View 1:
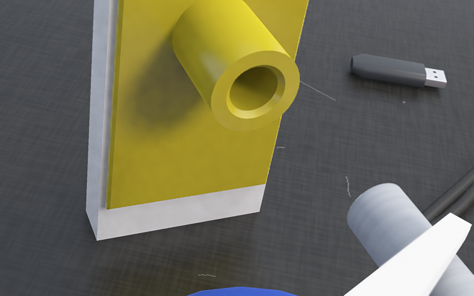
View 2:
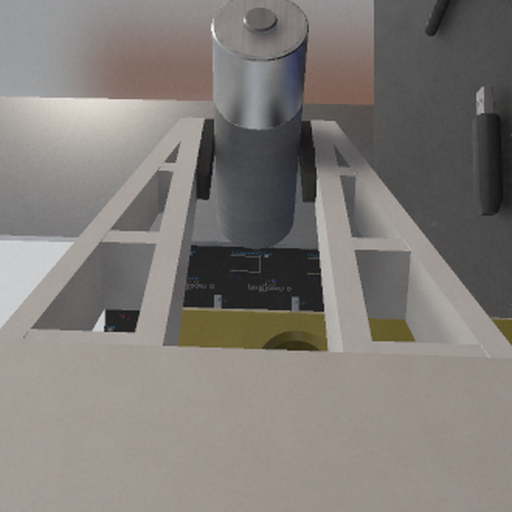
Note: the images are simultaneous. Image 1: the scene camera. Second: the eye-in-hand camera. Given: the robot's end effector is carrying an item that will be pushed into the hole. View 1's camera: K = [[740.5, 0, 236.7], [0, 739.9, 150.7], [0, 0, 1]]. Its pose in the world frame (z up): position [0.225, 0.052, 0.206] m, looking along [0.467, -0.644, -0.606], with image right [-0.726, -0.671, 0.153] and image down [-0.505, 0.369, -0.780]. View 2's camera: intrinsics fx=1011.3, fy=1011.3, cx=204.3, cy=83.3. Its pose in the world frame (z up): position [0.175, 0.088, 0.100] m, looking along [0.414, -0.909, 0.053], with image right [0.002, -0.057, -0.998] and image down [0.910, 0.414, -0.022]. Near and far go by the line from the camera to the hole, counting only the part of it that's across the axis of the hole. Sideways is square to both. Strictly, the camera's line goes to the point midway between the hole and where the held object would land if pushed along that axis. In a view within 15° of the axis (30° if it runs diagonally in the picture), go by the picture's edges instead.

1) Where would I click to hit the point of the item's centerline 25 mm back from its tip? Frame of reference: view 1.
(438, 288)
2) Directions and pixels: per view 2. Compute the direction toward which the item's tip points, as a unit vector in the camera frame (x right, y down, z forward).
[0.02, 0.67, 0.75]
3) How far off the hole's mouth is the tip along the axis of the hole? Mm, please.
61.5 mm
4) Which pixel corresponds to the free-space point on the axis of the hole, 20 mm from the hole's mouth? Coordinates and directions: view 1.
(285, 133)
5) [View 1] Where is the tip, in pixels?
(373, 206)
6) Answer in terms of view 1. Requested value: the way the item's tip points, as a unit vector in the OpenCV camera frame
[-0.39, -0.61, 0.69]
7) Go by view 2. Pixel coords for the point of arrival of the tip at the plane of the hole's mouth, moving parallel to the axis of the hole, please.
(251, 366)
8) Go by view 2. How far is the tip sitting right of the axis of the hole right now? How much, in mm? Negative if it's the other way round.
-10.4
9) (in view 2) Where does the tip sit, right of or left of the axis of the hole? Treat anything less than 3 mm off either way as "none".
left
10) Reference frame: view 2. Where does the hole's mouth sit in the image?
(297, 367)
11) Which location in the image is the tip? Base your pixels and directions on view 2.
(255, 216)
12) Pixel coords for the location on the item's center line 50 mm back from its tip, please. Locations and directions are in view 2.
(260, 24)
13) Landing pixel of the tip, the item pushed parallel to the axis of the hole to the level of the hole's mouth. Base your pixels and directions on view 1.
(262, 61)
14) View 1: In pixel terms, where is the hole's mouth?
(256, 92)
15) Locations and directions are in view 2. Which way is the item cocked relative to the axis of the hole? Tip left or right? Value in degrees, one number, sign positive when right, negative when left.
0
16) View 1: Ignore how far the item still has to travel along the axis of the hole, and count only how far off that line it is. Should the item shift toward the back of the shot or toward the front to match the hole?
Toward the back
